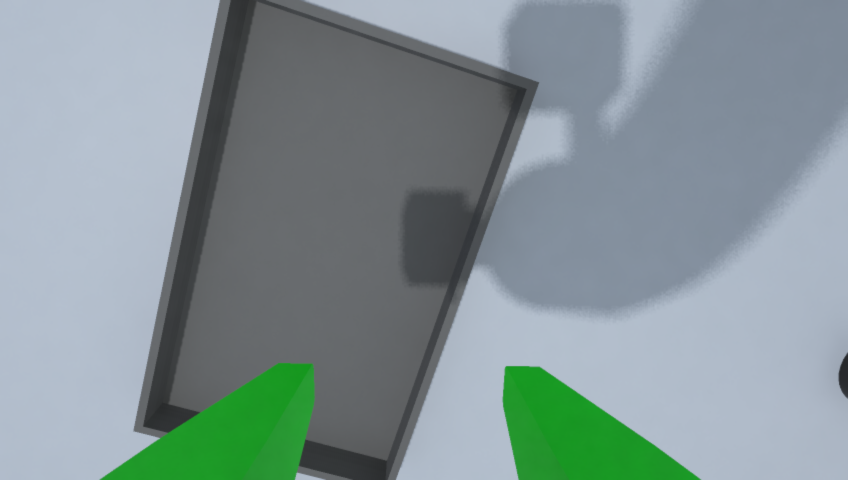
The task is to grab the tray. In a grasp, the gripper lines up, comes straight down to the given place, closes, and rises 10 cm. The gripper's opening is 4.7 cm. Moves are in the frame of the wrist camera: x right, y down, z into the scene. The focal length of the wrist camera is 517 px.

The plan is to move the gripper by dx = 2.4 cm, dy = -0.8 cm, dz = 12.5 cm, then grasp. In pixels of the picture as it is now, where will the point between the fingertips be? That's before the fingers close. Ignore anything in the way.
[464, 295]

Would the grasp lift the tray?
Yes

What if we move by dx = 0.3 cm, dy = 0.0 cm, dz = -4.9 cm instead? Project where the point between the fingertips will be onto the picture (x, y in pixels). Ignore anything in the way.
[422, 470]

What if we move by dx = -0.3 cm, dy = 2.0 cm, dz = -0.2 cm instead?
[398, 465]

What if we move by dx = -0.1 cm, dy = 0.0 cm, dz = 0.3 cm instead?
[407, 377]

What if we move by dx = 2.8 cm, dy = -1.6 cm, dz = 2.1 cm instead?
[509, 308]

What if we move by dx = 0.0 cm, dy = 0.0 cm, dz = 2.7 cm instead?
[411, 357]

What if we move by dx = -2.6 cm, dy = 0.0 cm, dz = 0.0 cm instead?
[305, 382]

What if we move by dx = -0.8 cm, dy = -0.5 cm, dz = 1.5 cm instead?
[382, 350]
